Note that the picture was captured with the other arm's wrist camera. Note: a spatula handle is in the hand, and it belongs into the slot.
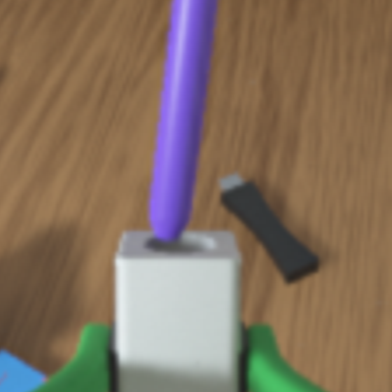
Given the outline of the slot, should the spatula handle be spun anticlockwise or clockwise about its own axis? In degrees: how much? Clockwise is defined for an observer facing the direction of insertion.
Can't tell exactly from this view: somewhere between 12° clockwise and 16° anticlockwise. A closer look or another angle would help.
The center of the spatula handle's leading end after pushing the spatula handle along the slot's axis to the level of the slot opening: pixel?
(167,237)
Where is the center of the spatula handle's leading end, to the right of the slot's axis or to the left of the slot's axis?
Left
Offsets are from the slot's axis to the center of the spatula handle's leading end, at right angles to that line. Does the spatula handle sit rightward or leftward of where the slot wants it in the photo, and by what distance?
Leftward, 2.2 mm
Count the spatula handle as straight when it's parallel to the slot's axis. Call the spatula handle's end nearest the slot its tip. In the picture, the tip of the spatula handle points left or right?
left
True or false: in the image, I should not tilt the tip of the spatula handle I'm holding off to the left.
True
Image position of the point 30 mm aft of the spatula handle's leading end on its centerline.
(186,79)
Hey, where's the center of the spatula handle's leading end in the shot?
(167,235)
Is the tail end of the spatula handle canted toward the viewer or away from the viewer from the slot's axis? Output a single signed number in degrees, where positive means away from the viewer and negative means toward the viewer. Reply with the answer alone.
-2
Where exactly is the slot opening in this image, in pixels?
(179,243)
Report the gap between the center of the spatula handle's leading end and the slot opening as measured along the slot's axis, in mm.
0.5 mm
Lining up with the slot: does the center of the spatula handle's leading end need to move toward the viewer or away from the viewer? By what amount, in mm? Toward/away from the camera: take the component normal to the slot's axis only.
Unclear from this view: somewhere between 8.0 mm toward and 5.0 mm away. A closer look or another angle would help.
